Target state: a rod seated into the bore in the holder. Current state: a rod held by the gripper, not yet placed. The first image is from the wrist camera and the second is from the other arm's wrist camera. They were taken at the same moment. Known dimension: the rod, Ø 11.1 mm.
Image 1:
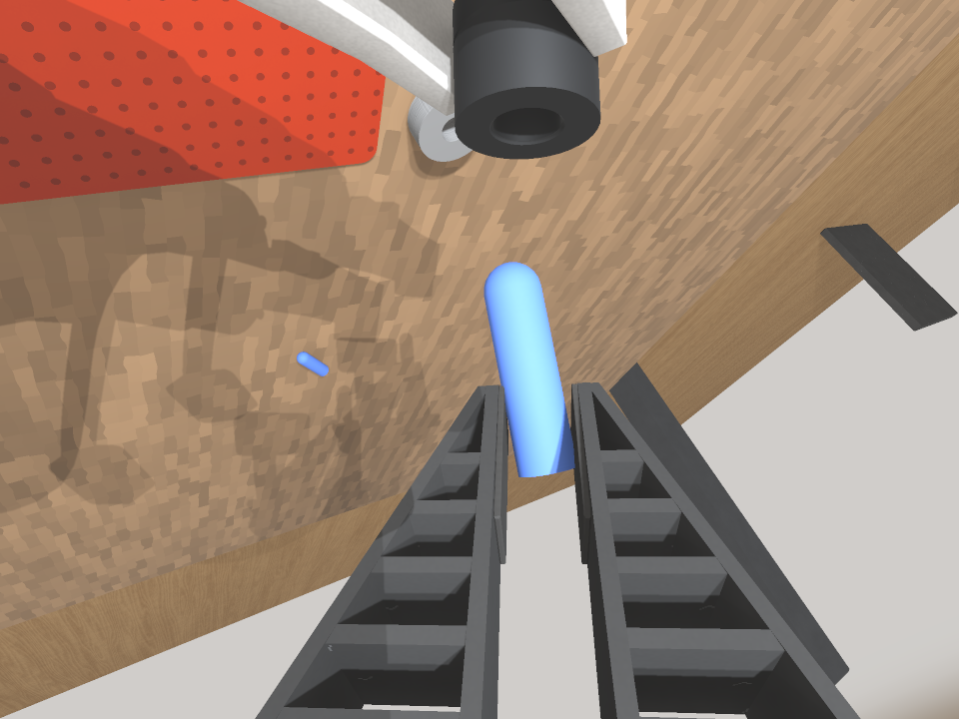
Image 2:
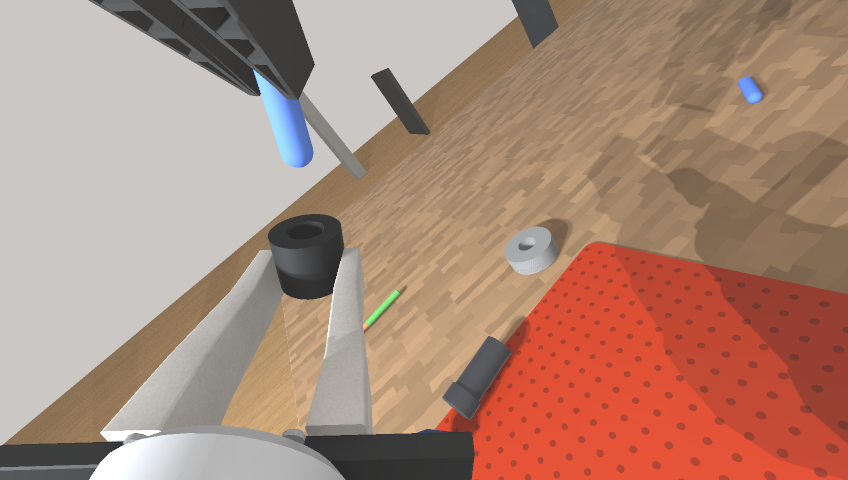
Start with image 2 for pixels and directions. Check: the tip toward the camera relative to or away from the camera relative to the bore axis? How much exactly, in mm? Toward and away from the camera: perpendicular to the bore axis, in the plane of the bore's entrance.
Toward, 3.3 mm
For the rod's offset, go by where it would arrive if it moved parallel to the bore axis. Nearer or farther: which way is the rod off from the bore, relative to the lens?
Nearer
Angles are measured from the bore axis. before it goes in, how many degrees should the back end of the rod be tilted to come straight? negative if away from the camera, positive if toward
+7°
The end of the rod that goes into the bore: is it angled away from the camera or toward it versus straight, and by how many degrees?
Toward the camera, 7°
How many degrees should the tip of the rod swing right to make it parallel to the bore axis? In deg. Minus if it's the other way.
-6
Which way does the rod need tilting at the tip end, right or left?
Left
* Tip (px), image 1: [507, 264]
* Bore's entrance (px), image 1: [527, 127]
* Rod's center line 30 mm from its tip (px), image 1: [537, 418]
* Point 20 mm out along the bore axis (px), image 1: [530, 227]
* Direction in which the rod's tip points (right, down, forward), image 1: [-0.18, -0.98, 0.10]
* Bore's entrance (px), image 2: [305, 230]
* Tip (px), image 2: [301, 166]
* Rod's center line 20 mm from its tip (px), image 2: [283, 108]
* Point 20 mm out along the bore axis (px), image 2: [295, 183]
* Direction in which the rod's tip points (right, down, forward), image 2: [0.16, 0.89, 0.43]
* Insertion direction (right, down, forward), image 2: [0.02, 0.86, 0.51]
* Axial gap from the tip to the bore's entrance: 26.9 mm
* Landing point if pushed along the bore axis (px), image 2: [314, 232]
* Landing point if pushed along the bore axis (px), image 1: [503, 129]
